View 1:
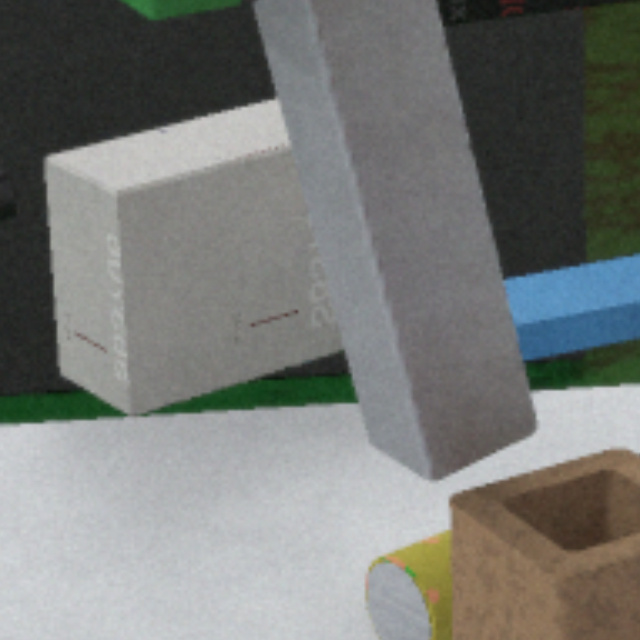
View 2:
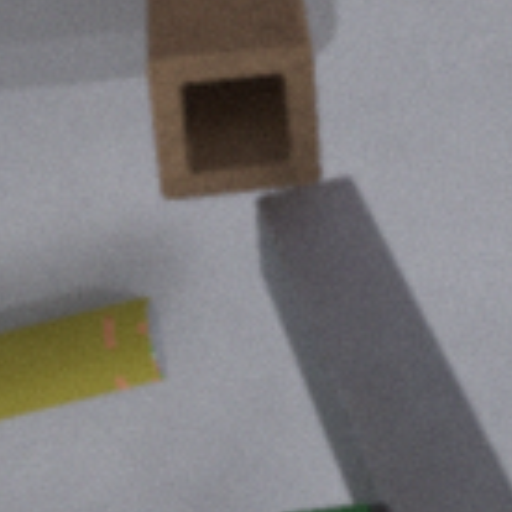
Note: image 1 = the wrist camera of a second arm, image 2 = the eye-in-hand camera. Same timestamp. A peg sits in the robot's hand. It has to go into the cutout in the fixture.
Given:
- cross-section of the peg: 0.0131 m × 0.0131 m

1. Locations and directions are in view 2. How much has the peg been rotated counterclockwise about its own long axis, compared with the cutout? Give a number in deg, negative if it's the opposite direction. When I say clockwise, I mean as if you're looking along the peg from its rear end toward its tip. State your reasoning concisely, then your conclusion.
Across its tip, its midline runs from (260, 234) to (349, 212)
Matched to the cutout, that would run from (260, 234) to (349, 212)
So it's rolled about 0°
Answer: 0

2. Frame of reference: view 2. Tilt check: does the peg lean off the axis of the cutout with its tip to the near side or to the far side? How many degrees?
4 degrees to the near side

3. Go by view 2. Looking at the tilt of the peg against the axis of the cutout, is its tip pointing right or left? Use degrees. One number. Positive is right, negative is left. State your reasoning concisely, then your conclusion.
Tip at (305, 223)
30 mm back along its center line: (382, 390)
If it were straight, that would be at (330, 387)
The difference has a component of 51.1 px right
At about 9.04 px/mm, that's 51.1 / 9.04 = 5.7 mm
Its rear end leans asin(5.7 / 30) = 11° that way, so its tip points left
Answer: -11

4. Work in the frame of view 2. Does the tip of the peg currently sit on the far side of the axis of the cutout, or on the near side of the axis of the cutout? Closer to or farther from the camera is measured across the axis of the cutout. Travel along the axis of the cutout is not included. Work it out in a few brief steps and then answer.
View 2: tip at (305, 223), cutout at (236, 123)
View 1: tip at (454, 439), cutout at (591, 509)
Let g be the gap along the axis, d the offset away from view 2's camera, and s the offset to the right in view 2
s ≈ 7.2 mm
In view 2 it looks 13.4 mm out along the axis: 0.53 g + 0.84 d - 0.03 s = 13.4
In view 1 it looks 7.1 mm out along the axis: 0.89 g + 0.37 d - 0.25 s = 7.1
Solving: g = 4.4 mm, d = 13.4 mm
Answer: far side
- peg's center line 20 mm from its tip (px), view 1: (409, 261)
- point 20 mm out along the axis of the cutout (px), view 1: (590, 321)
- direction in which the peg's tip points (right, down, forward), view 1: [0.19, 0.90, 0.39]
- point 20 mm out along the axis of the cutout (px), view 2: (244, 217)
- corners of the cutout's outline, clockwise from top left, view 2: (177, 83), (285, 71), (292, 163), (187, 174)
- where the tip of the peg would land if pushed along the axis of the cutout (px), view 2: (302, 203)
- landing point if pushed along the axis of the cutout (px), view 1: (455, 479)

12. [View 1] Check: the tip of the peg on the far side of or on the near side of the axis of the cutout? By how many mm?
7.3 mm to the far side

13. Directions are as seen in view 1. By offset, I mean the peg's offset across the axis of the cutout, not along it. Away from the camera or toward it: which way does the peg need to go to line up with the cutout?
toward
